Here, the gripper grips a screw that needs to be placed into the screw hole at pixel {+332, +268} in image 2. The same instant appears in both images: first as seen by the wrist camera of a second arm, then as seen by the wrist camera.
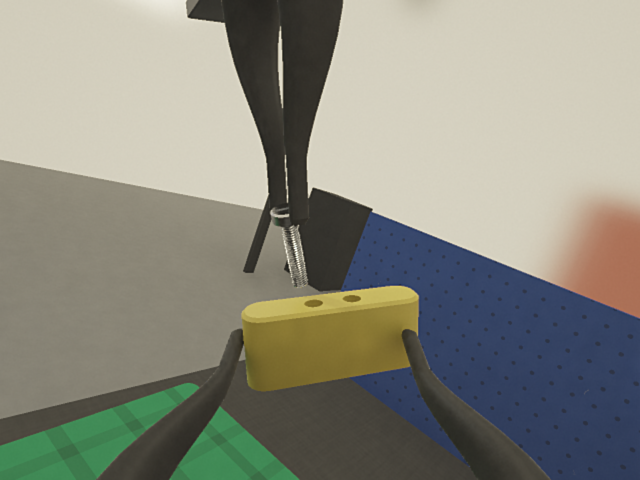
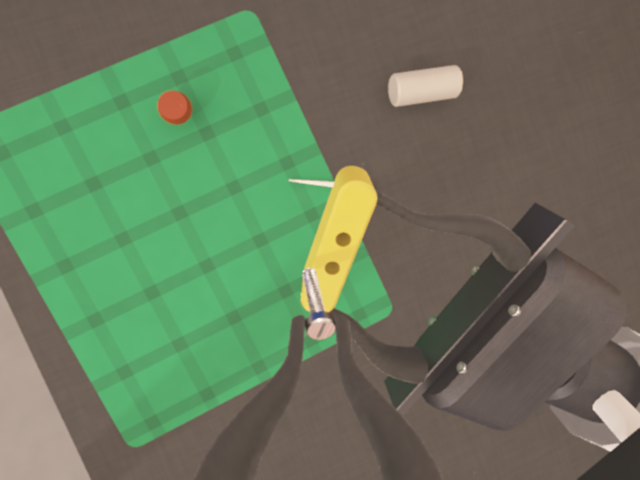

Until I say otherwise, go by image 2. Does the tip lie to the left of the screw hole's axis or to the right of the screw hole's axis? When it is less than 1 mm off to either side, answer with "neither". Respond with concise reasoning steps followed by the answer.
Tip at (309, 272), screw hole at (332, 268)
Gap along the axis ≈ 3.8 mm
Pushed straight in, it lands at (309, 267)
Its miss has a component of 23.0 px left
Scale that way ≈ 2.68 px/mm
Offset = 23.0 / 2.68 = 8.6 mm
Answer: left
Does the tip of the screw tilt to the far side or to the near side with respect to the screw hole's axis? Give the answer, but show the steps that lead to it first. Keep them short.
Tip at (309, 272)
20 mm back along its center line: (317, 313)
If it were straight, that would be at (306, 303)
The difference has a component of 11.3 px to the far side
At about 2.64 px/mm, that's 11.3 / 2.64 = 4.3 mm
Its back end leans asin(4.3 / 20) = 12° that way, so its tip points to the near side
Answer: near side
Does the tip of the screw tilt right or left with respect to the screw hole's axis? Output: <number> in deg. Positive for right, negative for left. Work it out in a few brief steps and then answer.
Tip at (309, 272)
20 mm back along its center line: (317, 313)
If it were straight, that would be at (306, 303)
The difference has a component of 10.9 px right
At about 3.14 px/mm, that's 10.9 / 3.14 = 3.5 mm
Its back end leans asin(3.5 / 20) = 10° that way, so its tip points left
Answer: -10
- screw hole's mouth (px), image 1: (313, 303)
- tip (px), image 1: (300, 283)
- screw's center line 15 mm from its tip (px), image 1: (292, 243)
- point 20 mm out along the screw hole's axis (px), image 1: (310, 240)
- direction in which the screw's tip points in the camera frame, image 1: [0.13, 0.87, 0.47]
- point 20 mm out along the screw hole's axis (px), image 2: (333, 297)
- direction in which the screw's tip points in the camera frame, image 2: [-0.17, -0.58, 0.80]
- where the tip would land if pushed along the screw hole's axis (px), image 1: (301, 294)
